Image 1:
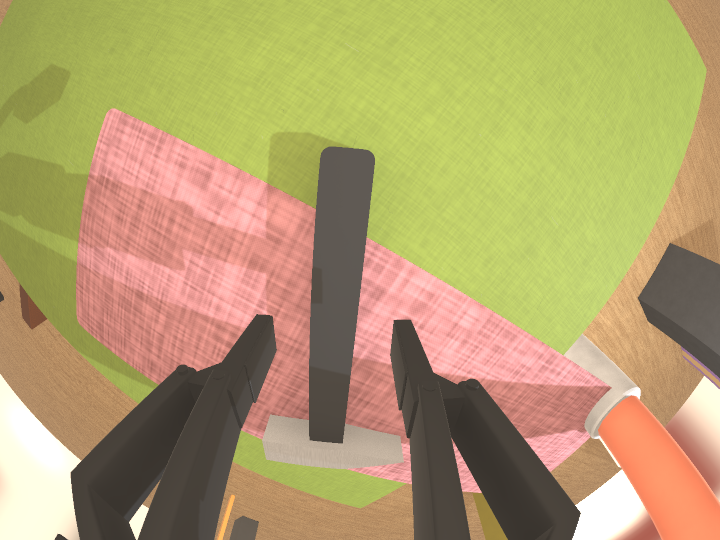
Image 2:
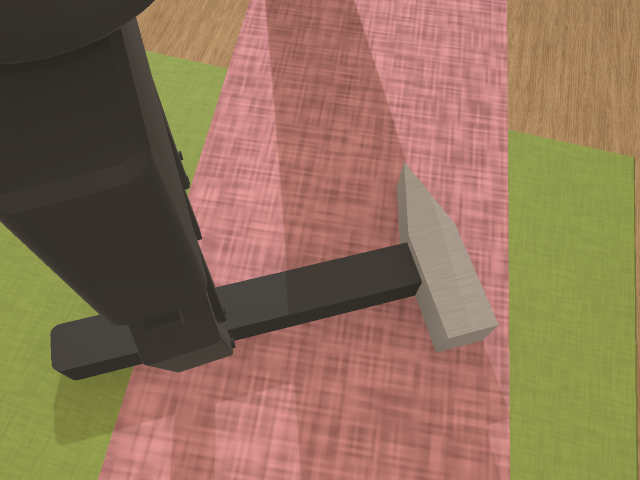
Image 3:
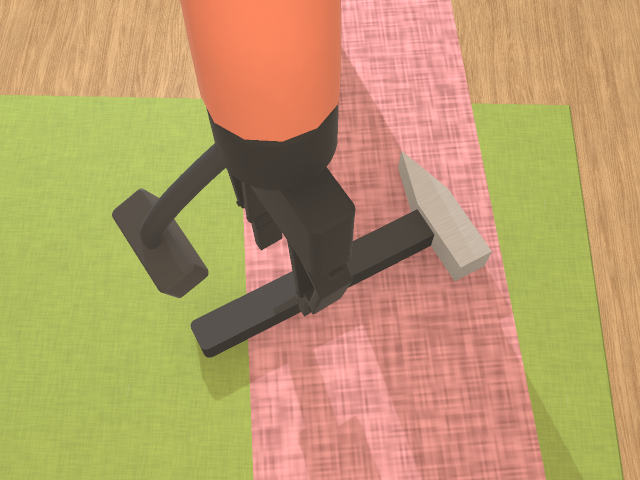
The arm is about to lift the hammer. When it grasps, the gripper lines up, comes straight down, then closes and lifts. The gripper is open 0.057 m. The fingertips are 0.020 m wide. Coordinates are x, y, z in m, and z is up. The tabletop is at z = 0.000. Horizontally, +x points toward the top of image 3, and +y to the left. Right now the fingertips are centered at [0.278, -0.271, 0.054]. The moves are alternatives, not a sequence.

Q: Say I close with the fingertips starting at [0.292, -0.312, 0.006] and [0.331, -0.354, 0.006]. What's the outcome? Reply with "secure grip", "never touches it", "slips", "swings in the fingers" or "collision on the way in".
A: collision on the way in

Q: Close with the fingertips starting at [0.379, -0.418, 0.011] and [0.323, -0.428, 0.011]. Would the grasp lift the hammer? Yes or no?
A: No

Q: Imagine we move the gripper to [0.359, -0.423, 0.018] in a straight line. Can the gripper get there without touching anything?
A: No.
